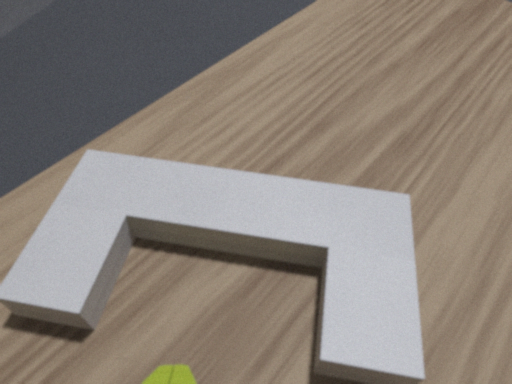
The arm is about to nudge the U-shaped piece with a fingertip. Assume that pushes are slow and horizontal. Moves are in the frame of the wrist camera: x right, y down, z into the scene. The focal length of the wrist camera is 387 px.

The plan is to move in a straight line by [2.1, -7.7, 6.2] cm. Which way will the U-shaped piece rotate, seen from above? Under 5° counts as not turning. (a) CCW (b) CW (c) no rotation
b

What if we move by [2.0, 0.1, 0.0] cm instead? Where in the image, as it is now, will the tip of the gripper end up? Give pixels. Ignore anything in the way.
[244, 374]
